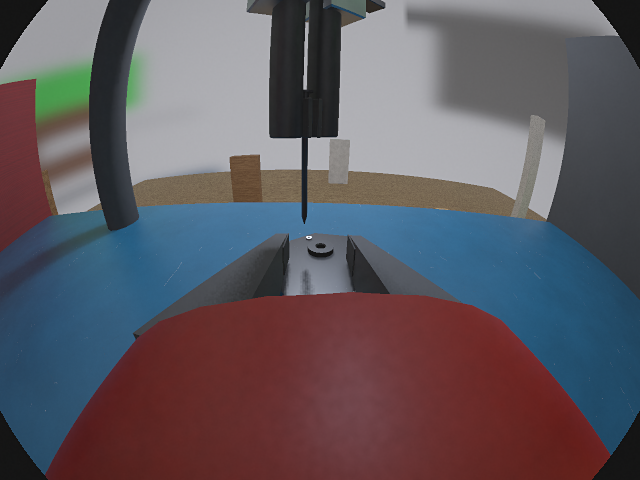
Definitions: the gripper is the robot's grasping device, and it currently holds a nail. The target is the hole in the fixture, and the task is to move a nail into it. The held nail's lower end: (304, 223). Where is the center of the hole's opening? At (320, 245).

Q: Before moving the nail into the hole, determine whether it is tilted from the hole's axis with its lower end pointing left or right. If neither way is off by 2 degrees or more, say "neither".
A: neither

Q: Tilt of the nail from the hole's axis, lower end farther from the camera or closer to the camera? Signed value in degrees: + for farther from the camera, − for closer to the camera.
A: 0

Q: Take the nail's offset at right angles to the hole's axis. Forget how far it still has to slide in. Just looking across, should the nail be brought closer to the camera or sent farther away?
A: farther away

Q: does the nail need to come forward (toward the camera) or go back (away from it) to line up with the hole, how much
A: back, 4.0 mm
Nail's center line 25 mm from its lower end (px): (304, 182)
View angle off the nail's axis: 65 degrees
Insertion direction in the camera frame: [-0.02, 0.88, 0.48]
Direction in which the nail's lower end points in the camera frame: [-0.03, 0.88, 0.48]
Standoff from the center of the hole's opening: 17.3 mm
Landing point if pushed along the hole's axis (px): (304, 248)
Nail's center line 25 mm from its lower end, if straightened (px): (304, 182)
